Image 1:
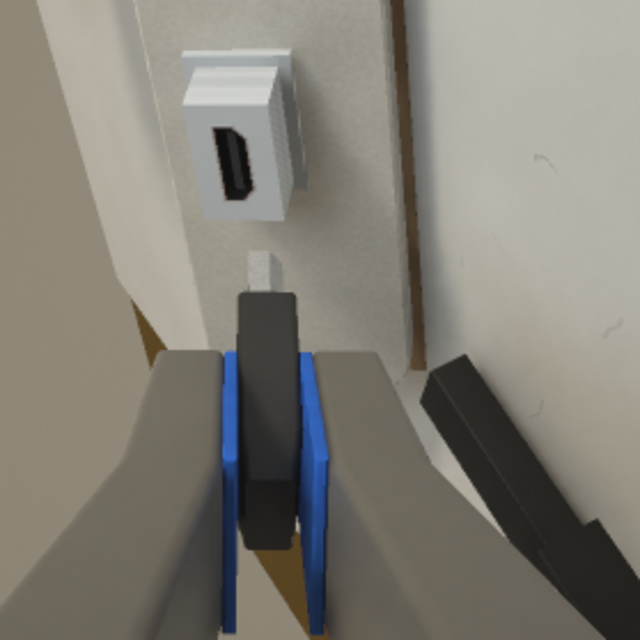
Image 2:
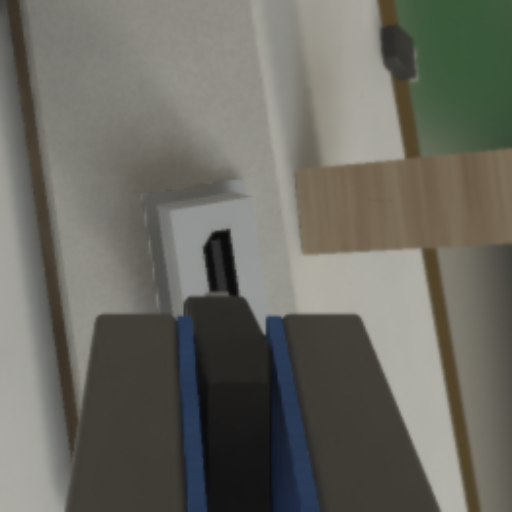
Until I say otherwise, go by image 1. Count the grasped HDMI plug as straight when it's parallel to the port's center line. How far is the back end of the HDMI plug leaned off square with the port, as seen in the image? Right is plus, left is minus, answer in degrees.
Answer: 10°
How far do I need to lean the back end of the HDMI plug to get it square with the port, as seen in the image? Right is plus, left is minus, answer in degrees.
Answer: -10°
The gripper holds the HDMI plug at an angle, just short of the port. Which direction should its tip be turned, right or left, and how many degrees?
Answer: Right, 10 degrees
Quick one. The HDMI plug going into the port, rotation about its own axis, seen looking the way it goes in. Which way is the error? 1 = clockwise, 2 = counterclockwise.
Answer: 1
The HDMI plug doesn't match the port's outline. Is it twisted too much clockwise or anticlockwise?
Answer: clockwise
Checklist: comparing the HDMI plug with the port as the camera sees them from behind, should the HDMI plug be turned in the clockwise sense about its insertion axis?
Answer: No
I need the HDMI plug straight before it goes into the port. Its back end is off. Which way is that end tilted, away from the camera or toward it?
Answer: Toward the camera.
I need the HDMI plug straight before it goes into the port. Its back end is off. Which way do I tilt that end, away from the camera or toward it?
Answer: Away from the camera.
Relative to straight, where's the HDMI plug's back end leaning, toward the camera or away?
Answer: It's leaning toward the camera.
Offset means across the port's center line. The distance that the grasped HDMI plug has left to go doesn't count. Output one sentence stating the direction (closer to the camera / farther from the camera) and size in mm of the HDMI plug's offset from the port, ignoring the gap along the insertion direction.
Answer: The HDMI plug is 5.6 mm closer to the camera.
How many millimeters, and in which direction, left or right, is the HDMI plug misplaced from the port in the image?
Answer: 8.7 mm, right
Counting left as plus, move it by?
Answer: 8.7 mm
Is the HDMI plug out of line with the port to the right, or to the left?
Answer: right
